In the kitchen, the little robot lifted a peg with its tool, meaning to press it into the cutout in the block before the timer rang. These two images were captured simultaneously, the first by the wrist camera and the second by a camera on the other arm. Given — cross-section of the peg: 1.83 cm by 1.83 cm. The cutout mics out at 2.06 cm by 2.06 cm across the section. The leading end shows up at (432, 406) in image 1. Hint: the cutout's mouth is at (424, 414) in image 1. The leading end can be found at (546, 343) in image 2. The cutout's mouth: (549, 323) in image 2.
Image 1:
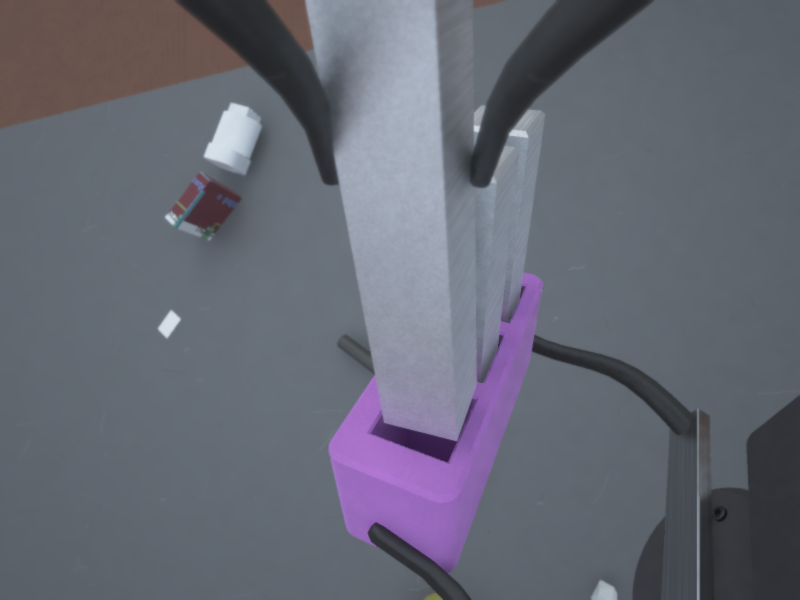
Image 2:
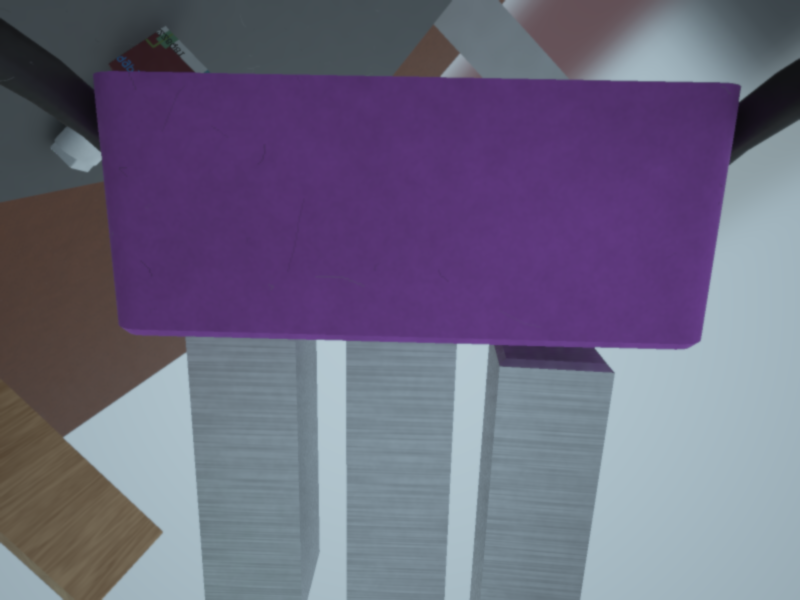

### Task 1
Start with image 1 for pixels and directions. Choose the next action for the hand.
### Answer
Swing the peg's back end 3° right, pivoting on its leading end. Roll it 4° clockwise, as seen from its back end. Shift the peg 2 mm left. Then guide it straight in.
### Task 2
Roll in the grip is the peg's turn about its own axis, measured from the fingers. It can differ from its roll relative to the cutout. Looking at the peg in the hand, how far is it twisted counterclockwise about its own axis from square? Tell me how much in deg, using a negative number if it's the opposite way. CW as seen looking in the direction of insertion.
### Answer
-20
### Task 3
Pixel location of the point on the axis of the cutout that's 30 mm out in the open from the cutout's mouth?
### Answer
(422, 326)
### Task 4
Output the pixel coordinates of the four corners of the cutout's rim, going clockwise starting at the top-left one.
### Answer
(404, 375), (475, 397), (448, 461), (370, 432)
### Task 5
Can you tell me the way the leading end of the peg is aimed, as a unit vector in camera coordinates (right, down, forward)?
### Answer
[0.10, 0.80, 0.60]
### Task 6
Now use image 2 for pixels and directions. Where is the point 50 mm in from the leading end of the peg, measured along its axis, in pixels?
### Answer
(521, 569)
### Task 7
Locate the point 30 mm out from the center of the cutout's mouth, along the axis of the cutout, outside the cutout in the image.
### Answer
(536, 472)
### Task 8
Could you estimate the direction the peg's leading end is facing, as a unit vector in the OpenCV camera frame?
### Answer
[0.02, -0.96, -0.27]
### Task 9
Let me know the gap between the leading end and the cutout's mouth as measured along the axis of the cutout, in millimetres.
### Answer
3 mm
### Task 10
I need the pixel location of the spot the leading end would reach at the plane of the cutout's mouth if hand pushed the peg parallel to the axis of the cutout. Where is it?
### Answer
(547, 325)
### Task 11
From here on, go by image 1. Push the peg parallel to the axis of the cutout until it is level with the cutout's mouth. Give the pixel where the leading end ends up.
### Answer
(432, 414)
